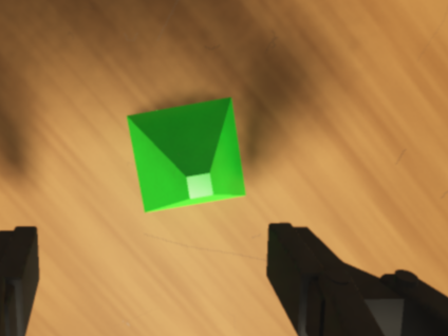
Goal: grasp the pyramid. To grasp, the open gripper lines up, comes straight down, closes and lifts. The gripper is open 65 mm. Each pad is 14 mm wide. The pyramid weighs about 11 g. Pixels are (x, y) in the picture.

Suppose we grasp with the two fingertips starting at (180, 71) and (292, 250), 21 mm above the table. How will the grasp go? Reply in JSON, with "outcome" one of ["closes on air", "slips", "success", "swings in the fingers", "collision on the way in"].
{"outcome": "slips"}
